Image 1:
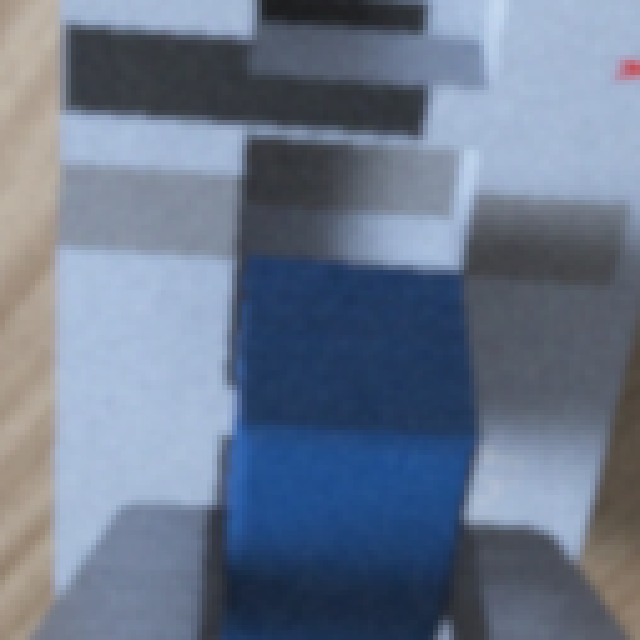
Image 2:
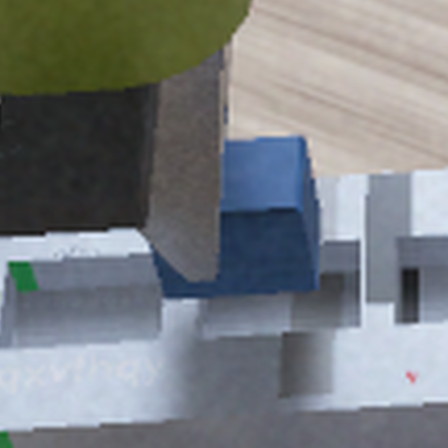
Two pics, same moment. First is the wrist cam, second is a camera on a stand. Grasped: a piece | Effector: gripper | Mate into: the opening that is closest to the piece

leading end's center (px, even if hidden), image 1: x=338, y=374
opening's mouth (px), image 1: x=345, y=275
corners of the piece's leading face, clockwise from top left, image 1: x=258, y=256, x=447, y=270, x=411, y=481, x=238, y=470
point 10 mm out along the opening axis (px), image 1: x=347, y=354
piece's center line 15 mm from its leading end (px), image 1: x=341, y=511
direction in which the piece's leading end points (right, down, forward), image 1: [-0.01, -0.55, 0.83]
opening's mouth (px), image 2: x=279, y=288
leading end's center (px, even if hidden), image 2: x=245, y=259
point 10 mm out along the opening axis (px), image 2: x=269, y=248
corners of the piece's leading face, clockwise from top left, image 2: x=177, y=229, x=316, y=220, x=314, y=290, x=172, y=299
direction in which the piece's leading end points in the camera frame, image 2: [0.04, 0.62, 0.78]
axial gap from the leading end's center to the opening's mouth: 7.5 mm
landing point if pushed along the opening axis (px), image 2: x=252, y=288
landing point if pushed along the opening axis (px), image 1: x=337, y=315
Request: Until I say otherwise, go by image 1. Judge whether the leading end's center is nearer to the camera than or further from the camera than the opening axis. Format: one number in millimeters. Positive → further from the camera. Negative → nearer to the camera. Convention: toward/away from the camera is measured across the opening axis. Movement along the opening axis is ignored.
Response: 4.3
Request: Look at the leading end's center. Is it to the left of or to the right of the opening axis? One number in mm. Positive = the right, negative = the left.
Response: -0.7
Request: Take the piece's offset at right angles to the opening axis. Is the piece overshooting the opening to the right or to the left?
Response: left
